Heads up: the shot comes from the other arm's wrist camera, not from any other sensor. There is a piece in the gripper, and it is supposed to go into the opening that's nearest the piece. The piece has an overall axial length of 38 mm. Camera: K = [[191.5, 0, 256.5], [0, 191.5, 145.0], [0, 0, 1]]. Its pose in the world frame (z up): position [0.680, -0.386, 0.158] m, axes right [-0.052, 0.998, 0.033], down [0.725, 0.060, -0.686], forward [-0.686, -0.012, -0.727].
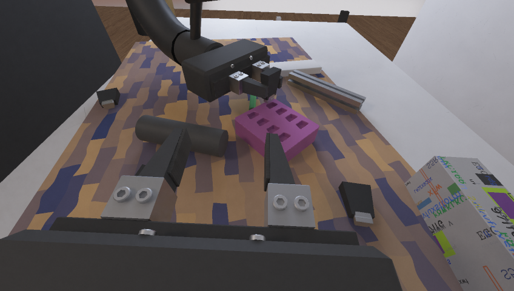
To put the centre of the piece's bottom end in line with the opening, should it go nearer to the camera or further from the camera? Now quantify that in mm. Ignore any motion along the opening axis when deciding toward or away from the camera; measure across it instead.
Hard to tell from this view: somewhere between 2.0 mm nearer and 8.0 mm further. I'd look again from closer, or from another side.

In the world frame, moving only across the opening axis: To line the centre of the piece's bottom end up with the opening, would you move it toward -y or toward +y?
+y

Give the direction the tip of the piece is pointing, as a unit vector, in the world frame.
[0.07, -0.01, -1.00]

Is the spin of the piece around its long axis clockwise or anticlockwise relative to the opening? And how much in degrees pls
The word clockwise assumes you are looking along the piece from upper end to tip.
Can't tell exactly from this view: somewhere between 2° anticlockwise and 39° anticlockwise. A closer look or another angle would help.

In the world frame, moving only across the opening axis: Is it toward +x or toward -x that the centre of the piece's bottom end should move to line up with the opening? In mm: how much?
Hard to tell from this view: somewhere between 6.0 mm -x and 4.0 mm +x. I'd look again from closer, or from another side.

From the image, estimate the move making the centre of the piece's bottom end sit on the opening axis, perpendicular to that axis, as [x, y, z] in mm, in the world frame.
[-2.1, 4.5, 0.0]
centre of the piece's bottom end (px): (268, 100)
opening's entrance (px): (271, 105)
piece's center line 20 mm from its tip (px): (269, 85)
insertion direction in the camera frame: [-0.03, 0.69, 0.73]
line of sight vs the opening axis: 56°
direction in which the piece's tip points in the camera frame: [-0.04, 0.74, 0.68]
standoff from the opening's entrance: 7.6 mm
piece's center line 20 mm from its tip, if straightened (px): (269, 86)
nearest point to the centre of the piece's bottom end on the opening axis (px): (272, 100)
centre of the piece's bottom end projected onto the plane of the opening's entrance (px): (268, 105)
